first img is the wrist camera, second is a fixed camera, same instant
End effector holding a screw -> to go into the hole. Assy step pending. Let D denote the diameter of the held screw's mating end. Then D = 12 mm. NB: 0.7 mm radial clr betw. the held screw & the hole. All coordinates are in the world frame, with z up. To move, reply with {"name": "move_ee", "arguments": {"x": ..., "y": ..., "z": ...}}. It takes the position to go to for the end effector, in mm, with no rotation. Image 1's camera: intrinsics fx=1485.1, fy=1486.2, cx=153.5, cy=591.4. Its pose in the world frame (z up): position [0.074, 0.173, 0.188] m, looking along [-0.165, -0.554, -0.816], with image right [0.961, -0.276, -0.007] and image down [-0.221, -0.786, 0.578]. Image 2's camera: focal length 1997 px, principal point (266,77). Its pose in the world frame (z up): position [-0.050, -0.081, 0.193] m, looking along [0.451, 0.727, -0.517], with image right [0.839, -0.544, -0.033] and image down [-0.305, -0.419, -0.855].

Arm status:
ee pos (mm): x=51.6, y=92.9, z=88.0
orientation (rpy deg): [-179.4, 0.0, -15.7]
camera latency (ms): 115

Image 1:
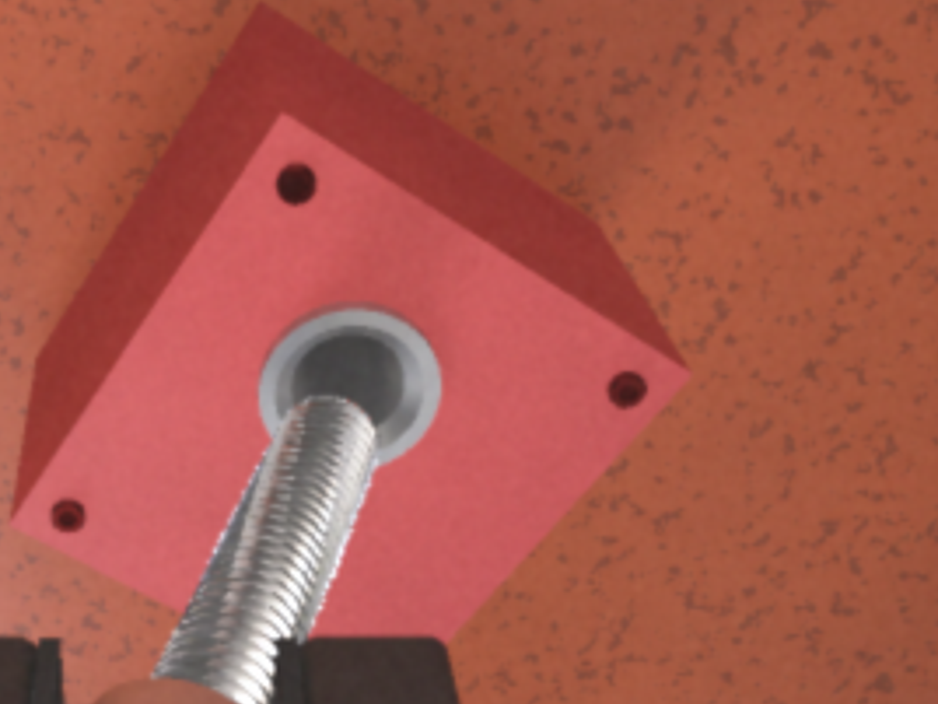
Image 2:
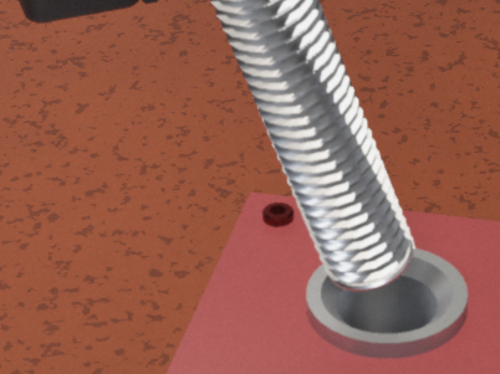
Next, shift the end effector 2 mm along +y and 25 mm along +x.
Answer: {"name": "move_ee", "arguments": {"x": 76.6, "y": 94.9, "z": 88.0}}
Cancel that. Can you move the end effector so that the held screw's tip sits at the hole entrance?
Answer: {"name": "move_ee", "arguments": {"x": 54.9, "y": 94.1, "z": 80.7}}
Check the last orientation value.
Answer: [-179.4, 0.0, -15.7]
